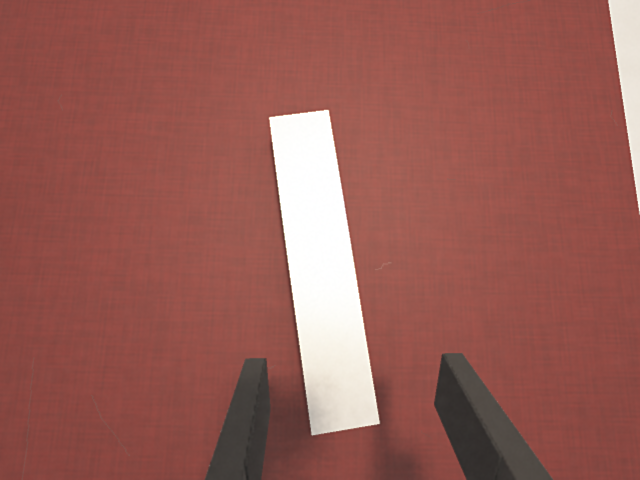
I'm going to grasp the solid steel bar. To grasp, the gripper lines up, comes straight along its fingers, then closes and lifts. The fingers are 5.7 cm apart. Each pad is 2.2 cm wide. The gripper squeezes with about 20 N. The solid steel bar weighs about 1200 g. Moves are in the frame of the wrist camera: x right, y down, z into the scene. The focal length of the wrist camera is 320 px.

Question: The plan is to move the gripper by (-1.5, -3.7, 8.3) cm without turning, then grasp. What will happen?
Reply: It's held firmly, and lifts cleanly.
